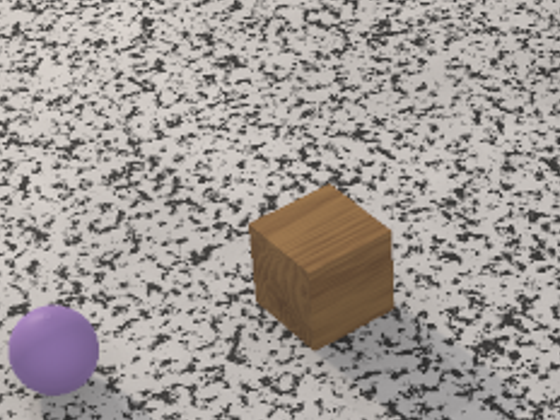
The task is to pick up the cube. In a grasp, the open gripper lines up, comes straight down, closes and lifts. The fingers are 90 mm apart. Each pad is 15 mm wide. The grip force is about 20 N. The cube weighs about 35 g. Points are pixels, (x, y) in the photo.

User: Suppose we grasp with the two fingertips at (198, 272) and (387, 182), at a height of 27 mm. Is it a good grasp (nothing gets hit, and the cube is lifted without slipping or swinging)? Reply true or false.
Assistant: true
